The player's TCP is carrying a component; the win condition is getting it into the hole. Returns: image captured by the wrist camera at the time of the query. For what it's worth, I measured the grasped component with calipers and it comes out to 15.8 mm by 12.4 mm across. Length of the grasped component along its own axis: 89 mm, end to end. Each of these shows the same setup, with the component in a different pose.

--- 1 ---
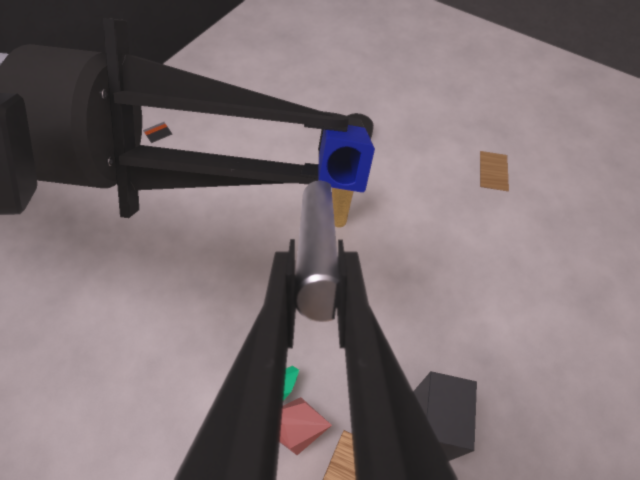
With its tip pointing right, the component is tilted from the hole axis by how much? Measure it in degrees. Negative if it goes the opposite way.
0
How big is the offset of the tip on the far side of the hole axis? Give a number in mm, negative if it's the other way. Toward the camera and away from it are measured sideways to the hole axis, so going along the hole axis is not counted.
9.5
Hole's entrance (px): [346, 166]
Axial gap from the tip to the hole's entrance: 11.7 mm

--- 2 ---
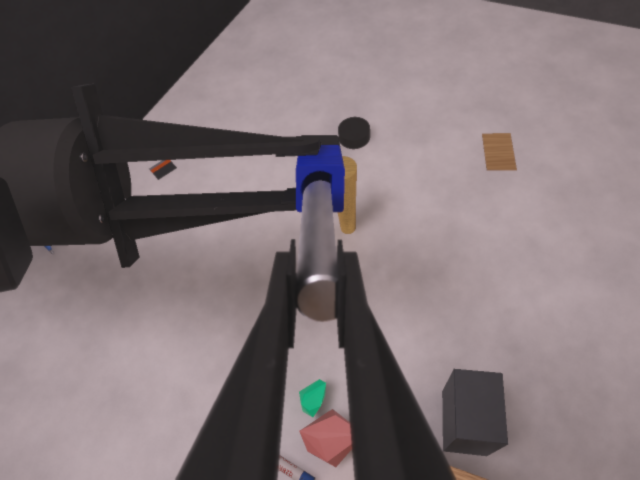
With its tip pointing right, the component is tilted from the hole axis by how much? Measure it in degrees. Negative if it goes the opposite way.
0
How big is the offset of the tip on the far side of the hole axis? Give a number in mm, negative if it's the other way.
0.0
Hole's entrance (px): [320, 189]
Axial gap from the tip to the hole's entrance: 9.8 mm

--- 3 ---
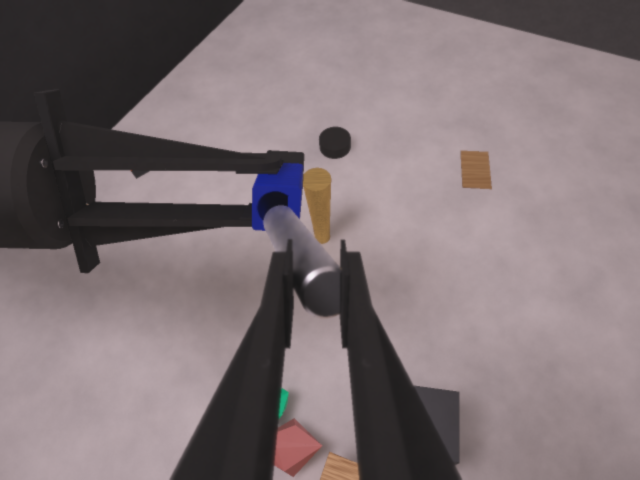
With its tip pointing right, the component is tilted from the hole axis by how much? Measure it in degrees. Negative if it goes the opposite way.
-11
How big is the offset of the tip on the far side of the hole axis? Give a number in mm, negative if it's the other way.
0.9
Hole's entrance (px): [276, 209]
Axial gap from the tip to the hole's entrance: 11.6 mm

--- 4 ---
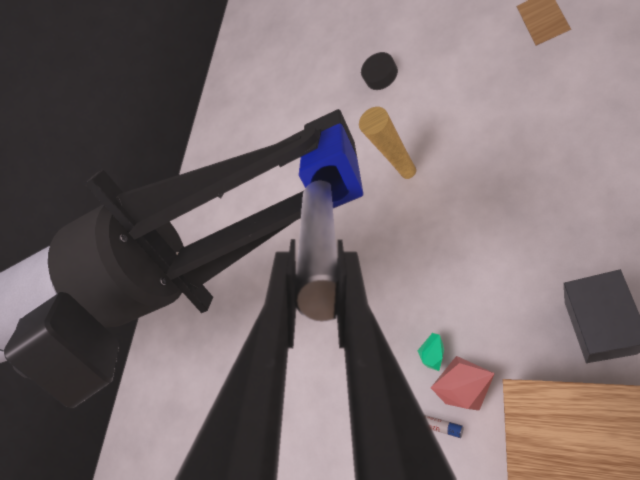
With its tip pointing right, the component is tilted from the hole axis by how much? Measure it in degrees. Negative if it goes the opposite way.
-1
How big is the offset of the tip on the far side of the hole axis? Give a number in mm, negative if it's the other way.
5.5
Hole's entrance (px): [331, 184]
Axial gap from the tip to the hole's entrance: 1.0 mm

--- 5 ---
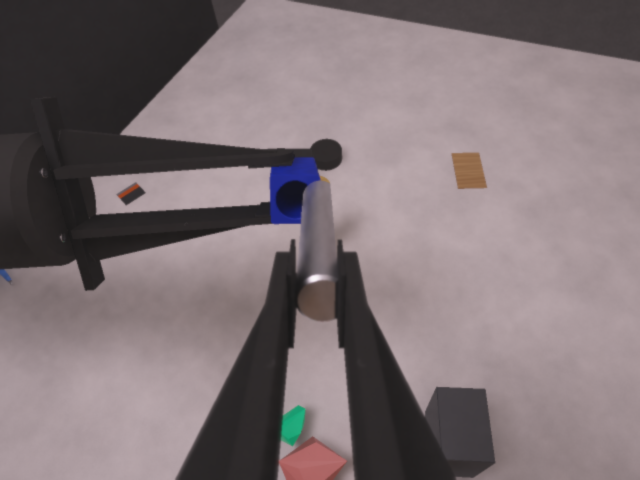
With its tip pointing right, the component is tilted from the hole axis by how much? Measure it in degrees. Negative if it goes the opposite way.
4
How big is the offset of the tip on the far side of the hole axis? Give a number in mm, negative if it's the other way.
-0.4
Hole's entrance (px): [295, 200]
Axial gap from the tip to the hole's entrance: 1.9 mm

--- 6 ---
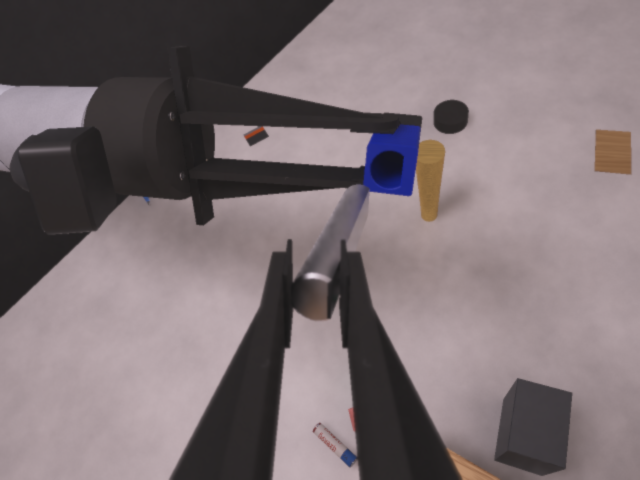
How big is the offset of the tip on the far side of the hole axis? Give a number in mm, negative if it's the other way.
14.4
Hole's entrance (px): [389, 170]
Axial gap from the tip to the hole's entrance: 10.9 mm

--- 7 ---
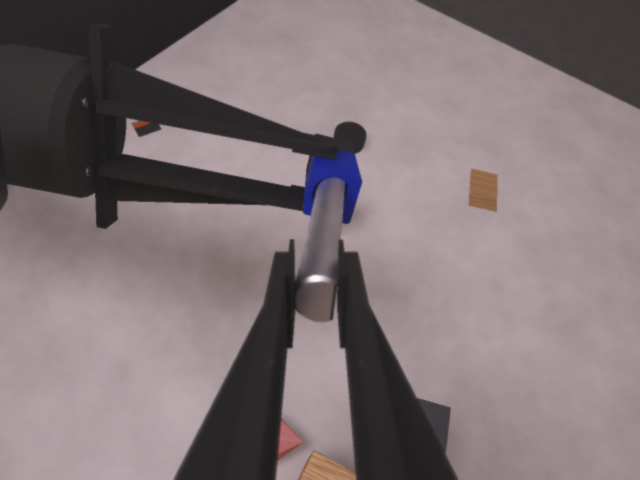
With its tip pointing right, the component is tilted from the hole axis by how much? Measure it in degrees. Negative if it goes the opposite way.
4
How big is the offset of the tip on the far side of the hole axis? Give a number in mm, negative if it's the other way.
-1.9
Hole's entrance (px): [332, 196]
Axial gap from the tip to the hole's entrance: 0.7 mm

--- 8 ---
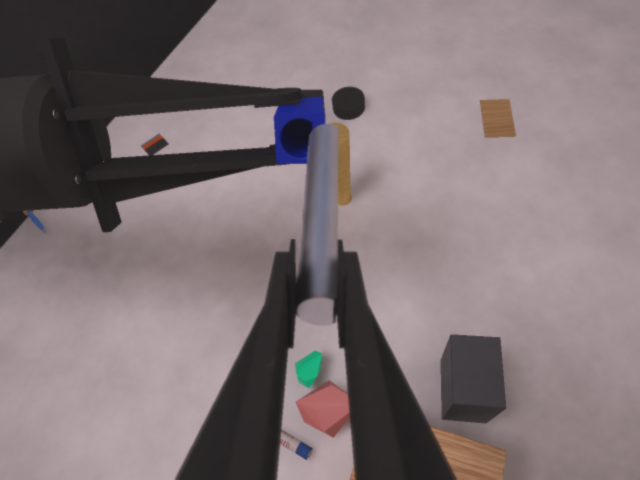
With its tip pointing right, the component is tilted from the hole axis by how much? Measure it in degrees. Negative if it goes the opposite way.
2
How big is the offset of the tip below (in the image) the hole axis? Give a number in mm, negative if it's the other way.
-3.5
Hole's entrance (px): [300, 139]
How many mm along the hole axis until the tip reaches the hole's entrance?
Can't tell exactly when looking along the axis: about 0 to 20 mm. A side view would help.
